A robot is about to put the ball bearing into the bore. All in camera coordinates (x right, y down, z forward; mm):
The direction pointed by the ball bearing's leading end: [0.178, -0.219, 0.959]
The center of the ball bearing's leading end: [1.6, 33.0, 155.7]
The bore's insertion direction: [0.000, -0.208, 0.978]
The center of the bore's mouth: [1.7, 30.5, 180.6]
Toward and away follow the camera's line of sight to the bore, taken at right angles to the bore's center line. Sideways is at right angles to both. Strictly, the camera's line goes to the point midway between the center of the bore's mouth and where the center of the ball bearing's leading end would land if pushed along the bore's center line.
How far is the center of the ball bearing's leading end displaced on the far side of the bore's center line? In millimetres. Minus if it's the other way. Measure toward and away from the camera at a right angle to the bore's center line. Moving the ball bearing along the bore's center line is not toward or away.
-3
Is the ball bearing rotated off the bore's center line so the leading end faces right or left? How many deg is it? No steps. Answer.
right, 10.3 degrees
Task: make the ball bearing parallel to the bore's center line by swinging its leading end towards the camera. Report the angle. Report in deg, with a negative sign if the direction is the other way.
-0.6
